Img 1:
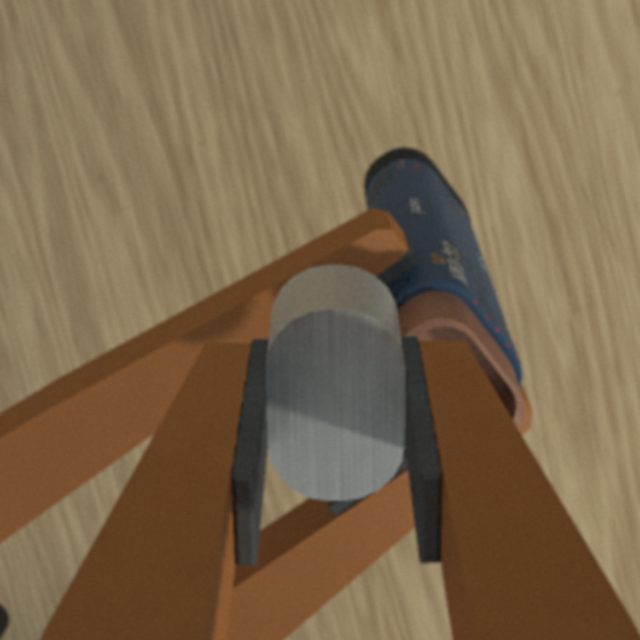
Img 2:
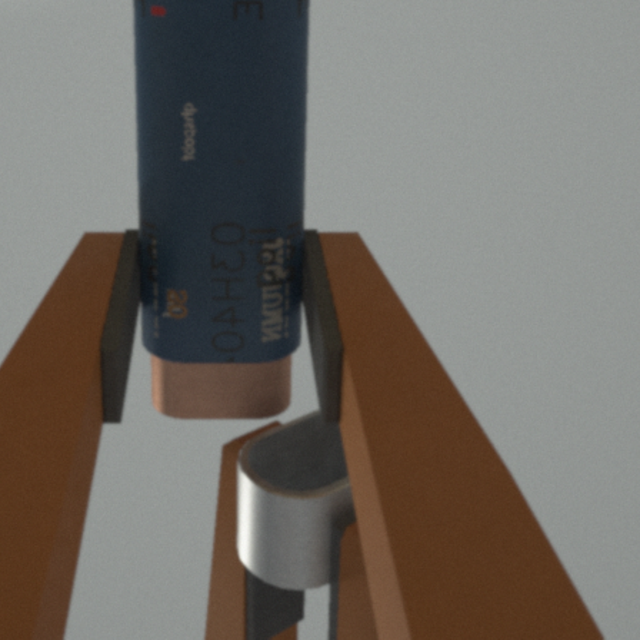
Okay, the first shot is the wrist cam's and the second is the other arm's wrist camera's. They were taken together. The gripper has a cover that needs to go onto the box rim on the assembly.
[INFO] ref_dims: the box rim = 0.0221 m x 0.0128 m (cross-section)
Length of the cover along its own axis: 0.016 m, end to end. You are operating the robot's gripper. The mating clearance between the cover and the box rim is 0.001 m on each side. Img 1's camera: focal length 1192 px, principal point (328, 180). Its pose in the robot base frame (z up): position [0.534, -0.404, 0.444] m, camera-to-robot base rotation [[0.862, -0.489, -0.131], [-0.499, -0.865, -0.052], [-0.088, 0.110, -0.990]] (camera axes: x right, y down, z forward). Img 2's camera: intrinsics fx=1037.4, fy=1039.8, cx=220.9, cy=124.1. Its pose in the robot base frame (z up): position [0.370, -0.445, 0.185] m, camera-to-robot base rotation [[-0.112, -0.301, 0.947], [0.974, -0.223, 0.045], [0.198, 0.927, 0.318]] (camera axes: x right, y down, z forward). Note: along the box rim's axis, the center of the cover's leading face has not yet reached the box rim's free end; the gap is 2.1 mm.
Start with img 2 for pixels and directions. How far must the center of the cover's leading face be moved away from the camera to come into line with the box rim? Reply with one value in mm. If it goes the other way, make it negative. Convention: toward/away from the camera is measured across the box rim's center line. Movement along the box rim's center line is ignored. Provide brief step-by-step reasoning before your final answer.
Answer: Img 2: leading end at (322, 448), box rim at (221, 397)
Img 1: leading end at (335, 354), box rim at (459, 385)
Let g be the gap along the axis, d the offset away from img 2's camera, and s the offset to the right in img 2
s ≈ 15.8 mm
In img 2 it looks 7.4 mm out along the axis: 0.85 g - 0.52 d + 0.03 s = 7.4
In img 1 it looks -15.8 mm across the axis (right is positive): 0.9 d - 0.44 s = -15.8
Solving: g = 2.1 mm, d = -9.8 mm
So: 9.8
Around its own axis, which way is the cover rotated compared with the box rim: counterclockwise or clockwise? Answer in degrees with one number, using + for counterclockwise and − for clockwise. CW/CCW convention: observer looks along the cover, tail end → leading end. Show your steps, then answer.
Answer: Across its leading end, its midline runs from (252, 480) to (387, 418)
Matched to the box rim, that would run from (233, 448) to (412, 448)
So it's rolled about 36° clockwise
So: -36
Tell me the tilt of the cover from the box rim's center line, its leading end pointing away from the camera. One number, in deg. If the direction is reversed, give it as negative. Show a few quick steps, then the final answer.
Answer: Leading end at (322, 448)
10 mm back along its center line: (320, 504)
If it were straight, that would be at (320, 504)
The difference has a component of 0.0 px away from the camera
At about 4.18 px/mm, that's 0.0 / 4.18 = 0.0 mm
Its tail end leans asin(0.0 / 10) = 0° that way
So: 0
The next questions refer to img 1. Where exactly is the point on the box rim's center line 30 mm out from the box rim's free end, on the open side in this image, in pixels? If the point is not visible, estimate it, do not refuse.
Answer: (486, 501)
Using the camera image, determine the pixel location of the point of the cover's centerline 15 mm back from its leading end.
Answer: (335, 405)
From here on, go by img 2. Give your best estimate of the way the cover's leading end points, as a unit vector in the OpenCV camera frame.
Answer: [0.00, -0.96, -0.29]
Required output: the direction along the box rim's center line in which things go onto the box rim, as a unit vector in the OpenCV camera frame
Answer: [0.00, -0.96, -0.29]
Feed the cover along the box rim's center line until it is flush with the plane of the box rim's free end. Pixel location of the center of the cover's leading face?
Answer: (323, 435)
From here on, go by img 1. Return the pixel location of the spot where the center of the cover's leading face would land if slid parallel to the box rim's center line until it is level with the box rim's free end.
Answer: (334, 348)
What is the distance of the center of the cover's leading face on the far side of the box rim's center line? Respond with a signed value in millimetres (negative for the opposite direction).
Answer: -8.1
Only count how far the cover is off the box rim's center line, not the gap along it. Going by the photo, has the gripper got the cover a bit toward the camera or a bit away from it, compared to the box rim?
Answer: A bit toward the camera, 8.1 mm.
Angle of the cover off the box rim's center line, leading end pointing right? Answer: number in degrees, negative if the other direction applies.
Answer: 0
